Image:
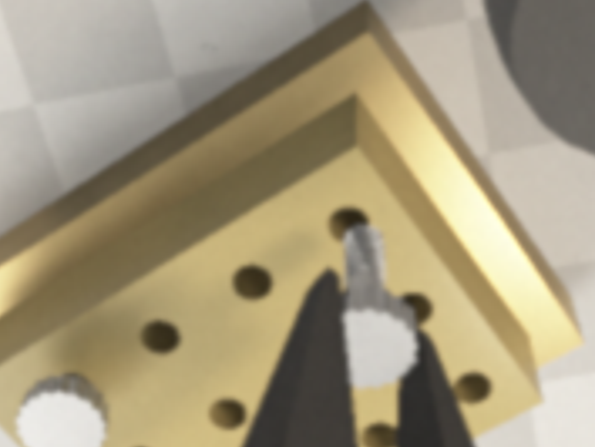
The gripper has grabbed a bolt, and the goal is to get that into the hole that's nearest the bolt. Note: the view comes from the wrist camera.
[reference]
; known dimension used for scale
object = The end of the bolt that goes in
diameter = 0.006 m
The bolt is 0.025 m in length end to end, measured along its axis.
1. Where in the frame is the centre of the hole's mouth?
[348, 225]
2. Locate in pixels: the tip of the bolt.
[364, 239]
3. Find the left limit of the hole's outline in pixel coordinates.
[327, 225]
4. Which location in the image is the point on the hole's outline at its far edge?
[349, 244]
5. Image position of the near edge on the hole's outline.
[348, 206]
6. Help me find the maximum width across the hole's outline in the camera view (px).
43 px
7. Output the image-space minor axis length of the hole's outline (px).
38 px
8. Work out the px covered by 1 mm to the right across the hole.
6.3
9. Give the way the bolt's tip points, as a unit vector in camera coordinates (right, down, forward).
[0.01, -0.64, 0.77]
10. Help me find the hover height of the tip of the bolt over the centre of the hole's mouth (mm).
11 mm
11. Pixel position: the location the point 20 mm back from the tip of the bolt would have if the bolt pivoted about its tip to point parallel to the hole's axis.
[366, 309]
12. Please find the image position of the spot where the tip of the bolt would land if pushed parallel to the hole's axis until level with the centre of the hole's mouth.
[363, 207]
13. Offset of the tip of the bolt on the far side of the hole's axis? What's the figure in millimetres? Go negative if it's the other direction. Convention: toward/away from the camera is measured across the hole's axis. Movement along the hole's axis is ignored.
-3
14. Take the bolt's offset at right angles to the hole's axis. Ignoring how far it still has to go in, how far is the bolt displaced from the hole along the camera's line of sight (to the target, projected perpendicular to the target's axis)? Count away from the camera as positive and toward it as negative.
-3 mm
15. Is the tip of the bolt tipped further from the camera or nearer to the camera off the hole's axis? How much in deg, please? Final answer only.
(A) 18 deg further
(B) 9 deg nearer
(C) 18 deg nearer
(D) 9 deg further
B
